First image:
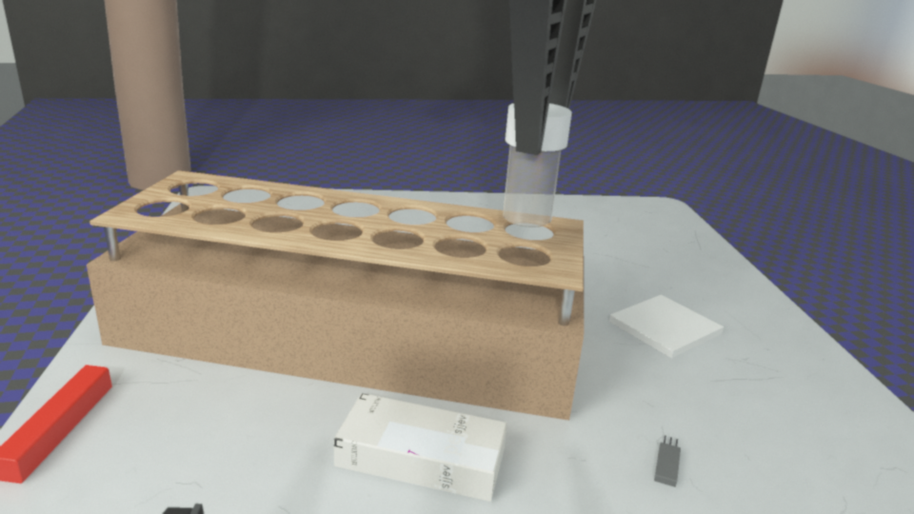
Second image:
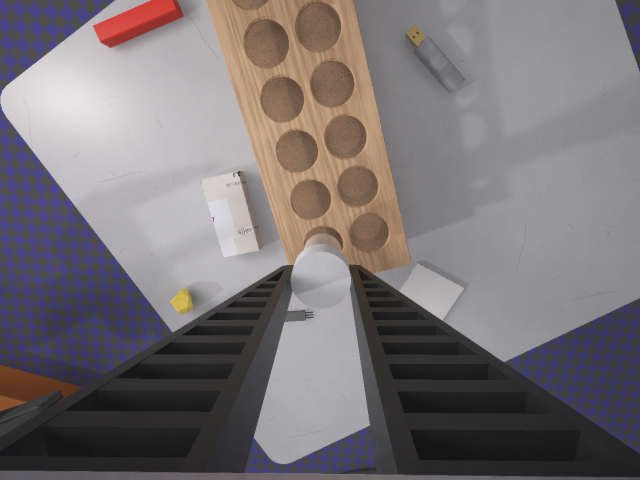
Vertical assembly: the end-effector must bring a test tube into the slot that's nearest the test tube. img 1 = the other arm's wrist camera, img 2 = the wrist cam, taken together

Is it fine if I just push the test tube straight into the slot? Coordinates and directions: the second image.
Yes. It's lined up and straight, so push it straight in.
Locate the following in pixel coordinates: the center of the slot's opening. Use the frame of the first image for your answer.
(524, 253)
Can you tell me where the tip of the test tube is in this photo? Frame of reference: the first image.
(526, 218)
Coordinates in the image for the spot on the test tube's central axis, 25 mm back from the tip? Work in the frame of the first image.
(533, 164)
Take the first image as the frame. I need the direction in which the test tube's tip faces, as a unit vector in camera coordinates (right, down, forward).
[-0.06, 0.90, 0.43]
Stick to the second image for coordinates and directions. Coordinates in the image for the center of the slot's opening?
(324, 245)
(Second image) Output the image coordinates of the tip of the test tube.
(322, 251)
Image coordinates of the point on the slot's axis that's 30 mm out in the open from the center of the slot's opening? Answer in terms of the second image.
(323, 258)
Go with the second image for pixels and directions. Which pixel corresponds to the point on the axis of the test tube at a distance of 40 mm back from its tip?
(321, 273)
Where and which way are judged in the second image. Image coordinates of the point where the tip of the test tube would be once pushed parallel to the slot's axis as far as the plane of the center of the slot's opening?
(323, 244)
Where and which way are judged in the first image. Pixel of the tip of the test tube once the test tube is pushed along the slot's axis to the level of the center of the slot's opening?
(522, 253)
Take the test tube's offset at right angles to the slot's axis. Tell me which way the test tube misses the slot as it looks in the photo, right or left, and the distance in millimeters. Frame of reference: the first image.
Left, 0.9 millimeters
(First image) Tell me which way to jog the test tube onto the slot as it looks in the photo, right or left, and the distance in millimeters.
Right, 0.9 millimeters
